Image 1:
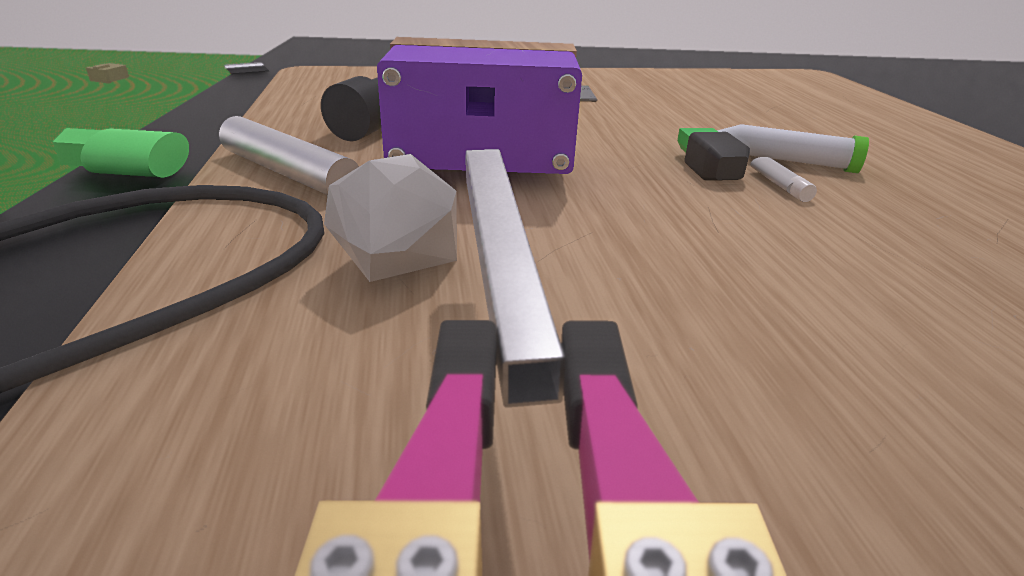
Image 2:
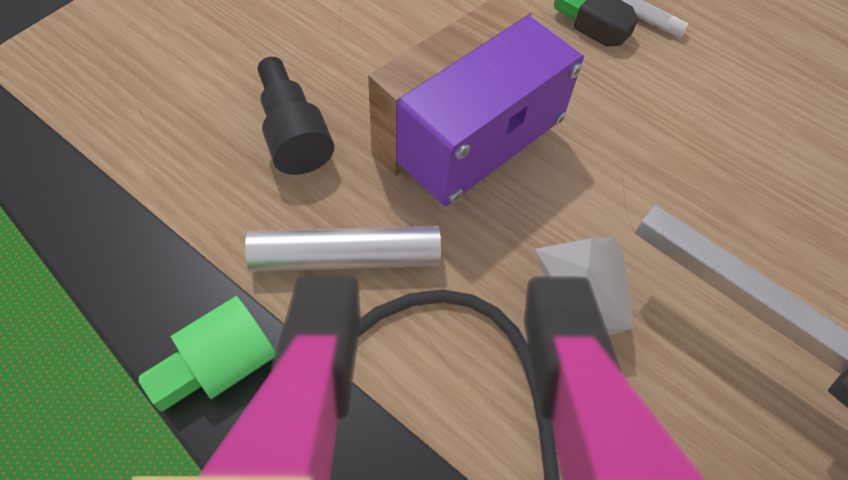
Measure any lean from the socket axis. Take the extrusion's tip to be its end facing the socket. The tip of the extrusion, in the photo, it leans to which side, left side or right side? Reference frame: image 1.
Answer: left
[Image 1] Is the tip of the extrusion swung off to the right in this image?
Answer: No.
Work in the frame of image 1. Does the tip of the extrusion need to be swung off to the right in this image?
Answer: Yes.
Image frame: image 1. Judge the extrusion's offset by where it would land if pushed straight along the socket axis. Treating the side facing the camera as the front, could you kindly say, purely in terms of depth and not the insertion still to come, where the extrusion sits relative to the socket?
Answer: Behind it
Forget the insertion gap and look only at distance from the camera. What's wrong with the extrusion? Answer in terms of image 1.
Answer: Too far from the camera.
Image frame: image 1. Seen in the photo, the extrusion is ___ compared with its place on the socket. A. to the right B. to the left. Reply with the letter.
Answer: A
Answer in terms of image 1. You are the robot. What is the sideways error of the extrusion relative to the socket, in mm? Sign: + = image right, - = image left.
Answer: +4.1 mm
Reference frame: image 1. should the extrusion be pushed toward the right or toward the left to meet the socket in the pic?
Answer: toward the left
